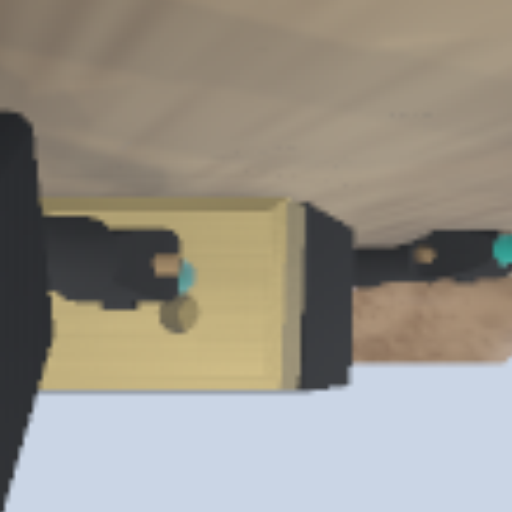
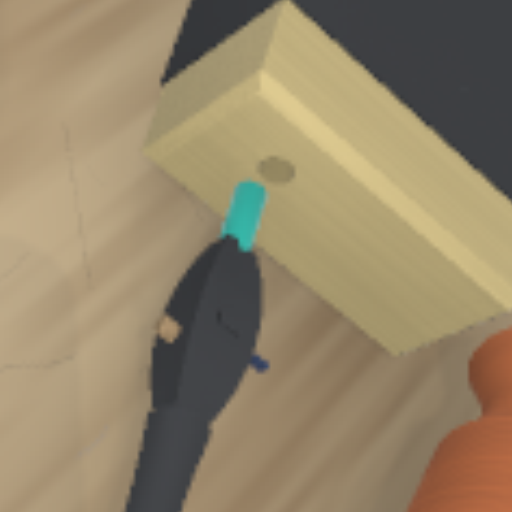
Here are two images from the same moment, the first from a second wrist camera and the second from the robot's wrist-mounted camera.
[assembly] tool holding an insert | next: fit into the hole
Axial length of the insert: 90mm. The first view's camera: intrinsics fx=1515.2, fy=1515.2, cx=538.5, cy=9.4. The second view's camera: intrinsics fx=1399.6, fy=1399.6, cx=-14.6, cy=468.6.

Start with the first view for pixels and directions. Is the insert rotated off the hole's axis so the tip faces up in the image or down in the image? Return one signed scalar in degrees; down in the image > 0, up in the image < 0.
0.0

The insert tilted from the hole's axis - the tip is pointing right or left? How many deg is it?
0.0°

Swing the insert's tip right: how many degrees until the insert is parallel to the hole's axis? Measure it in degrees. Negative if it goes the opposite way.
0.0

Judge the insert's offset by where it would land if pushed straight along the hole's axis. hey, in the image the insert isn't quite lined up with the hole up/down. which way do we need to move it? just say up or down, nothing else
down

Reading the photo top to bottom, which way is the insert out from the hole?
Toward the top

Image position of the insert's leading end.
[178, 276]

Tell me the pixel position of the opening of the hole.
[178, 312]

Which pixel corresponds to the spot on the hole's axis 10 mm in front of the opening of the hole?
[155, 310]

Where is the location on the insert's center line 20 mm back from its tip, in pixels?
[129, 266]

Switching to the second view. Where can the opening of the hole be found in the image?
[276, 170]

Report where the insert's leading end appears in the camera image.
[251, 192]

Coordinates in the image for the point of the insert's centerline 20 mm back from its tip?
[212, 315]

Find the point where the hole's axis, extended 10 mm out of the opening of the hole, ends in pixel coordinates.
[258, 231]

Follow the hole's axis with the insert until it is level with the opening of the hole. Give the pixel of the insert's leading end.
[253, 184]

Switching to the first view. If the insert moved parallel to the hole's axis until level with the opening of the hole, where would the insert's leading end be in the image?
[181, 277]

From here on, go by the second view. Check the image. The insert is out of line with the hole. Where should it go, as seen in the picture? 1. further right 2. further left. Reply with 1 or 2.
1
